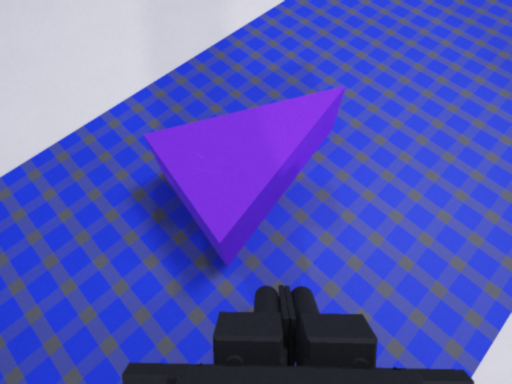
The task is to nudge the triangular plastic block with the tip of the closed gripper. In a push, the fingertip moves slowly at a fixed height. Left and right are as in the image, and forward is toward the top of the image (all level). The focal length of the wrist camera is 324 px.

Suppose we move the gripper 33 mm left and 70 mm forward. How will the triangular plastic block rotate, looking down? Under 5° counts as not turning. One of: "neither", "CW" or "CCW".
CW

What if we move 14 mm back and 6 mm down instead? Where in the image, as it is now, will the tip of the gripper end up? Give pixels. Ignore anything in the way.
(283, 344)

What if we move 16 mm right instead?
(320, 307)

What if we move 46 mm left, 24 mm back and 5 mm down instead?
(176, 370)
